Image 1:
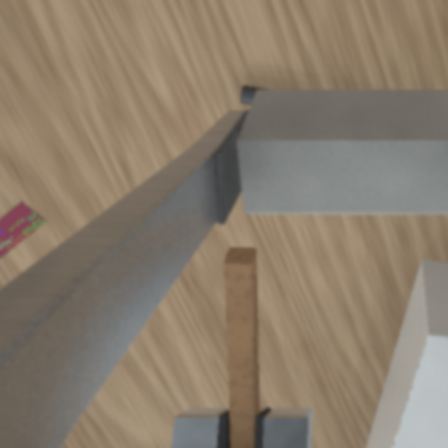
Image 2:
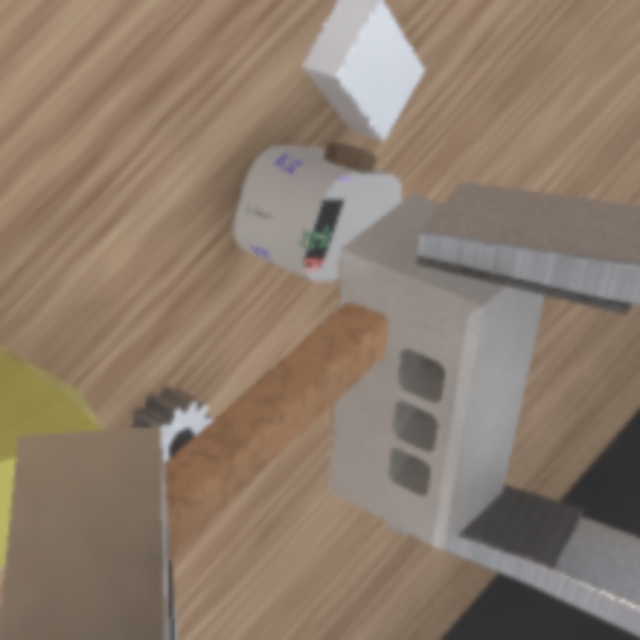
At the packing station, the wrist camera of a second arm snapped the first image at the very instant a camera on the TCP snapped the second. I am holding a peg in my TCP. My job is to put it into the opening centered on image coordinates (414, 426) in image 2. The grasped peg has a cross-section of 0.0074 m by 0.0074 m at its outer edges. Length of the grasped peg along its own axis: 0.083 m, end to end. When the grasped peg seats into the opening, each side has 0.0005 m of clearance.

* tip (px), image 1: (240, 255)
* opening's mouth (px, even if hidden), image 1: (359, 198)
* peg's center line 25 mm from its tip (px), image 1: (242, 336)
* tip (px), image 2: (364, 330)
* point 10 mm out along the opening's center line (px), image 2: (378, 459)
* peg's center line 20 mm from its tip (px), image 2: (282, 405)
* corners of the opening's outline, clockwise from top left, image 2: (396, 397), (438, 417), (433, 455), (392, 435)
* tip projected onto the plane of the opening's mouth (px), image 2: (436, 271)
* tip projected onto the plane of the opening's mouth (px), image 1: (234, 198)
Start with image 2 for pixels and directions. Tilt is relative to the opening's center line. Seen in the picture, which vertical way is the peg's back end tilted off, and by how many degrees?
Down, 3°
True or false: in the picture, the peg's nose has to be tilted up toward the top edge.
False
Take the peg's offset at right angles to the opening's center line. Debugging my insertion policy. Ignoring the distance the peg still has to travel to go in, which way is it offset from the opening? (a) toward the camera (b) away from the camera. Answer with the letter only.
a
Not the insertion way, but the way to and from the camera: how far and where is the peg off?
25.4 mm too close to the camera
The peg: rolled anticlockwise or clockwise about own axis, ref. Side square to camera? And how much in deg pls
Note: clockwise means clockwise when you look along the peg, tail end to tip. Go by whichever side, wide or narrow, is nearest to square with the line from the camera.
34 degrees anticlockwise
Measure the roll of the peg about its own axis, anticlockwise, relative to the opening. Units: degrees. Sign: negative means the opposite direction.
0
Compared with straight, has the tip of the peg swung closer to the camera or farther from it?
farther
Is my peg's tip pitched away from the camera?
Yes.
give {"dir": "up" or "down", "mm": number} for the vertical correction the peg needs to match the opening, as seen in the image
{"dir": "down", "mm": 16.3}
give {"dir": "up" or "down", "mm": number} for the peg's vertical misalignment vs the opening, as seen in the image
{"dir": "up", "mm": 16.3}
